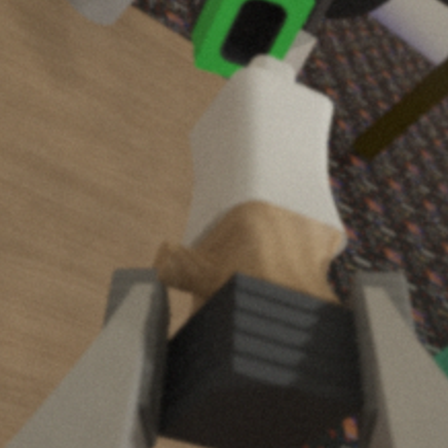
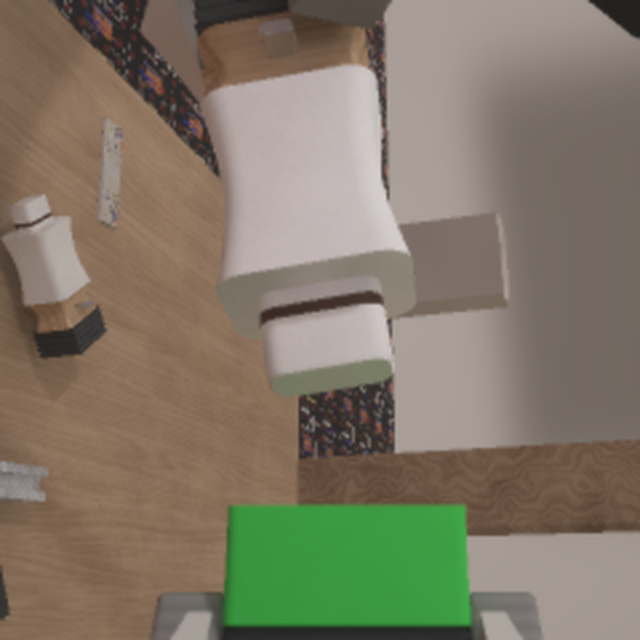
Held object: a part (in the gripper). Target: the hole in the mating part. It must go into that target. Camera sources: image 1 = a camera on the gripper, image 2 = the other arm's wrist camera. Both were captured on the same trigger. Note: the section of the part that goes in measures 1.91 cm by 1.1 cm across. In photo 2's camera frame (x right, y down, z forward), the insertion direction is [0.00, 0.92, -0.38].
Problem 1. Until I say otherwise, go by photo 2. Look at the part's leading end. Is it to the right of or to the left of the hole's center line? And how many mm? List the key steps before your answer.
Tip at (332, 378), hole at (346, 515)
Gap along the axis ≈ 19.9 mm
Pushed straight in, it lands at (331, 515)
Its miss has a component of 15.4 px to the left
Scale that way ≈ 7.08 px/mm
Offset = 15.4 / 7.08 = 2.2 mm
Answer: 2.2 mm left

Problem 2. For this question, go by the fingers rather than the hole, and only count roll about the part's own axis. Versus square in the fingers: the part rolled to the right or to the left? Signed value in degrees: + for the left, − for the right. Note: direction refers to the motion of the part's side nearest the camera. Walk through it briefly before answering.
Across its tip, its midline runs from (272, 388) to (391, 368)
Square in the fingers, that would run from (275, 377) to (385, 379)
So it's rolled about 30° to the left
Answer: +30

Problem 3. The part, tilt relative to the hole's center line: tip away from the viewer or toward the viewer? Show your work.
Tip at (332, 378)
50 mm back along its center line: (294, 112)
If it were straight, that would be at (334, 96)
The difference has a component of 13.3 px away from the viewer
At about 3.2 px/mm, that's 13.3 / 3.2 = 4.2 mm
Its rear end leans asin(4.2 / 50) = 5° that way, so its tip points toward the viewer
Answer: toward

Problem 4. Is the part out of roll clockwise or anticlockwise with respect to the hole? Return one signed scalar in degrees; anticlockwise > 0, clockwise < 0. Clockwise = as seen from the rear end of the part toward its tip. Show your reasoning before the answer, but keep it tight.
Across its tip, its midline runs from (272, 388) to (391, 368)
Matched to the hole, that would run from (272, 386) to (391, 370)
So it's rolled about 5° clockwise
Answer: -5
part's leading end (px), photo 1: (259, 84)
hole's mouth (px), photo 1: (253, 33)
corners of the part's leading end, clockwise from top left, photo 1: (259, 51), (297, 68), (259, 114), (223, 99)
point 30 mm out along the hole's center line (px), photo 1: (268, 103)
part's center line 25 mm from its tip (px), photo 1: (258, 162)
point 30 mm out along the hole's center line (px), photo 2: (346, 314)
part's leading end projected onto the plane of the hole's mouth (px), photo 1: (249, 40)

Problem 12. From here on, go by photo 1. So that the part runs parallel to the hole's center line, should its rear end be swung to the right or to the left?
right

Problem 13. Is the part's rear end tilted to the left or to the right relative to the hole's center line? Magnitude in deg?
8° left

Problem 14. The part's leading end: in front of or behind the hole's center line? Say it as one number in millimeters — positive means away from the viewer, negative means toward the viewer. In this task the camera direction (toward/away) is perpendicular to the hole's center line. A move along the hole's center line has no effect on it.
+1.8

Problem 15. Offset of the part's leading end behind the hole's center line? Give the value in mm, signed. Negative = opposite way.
+1.8
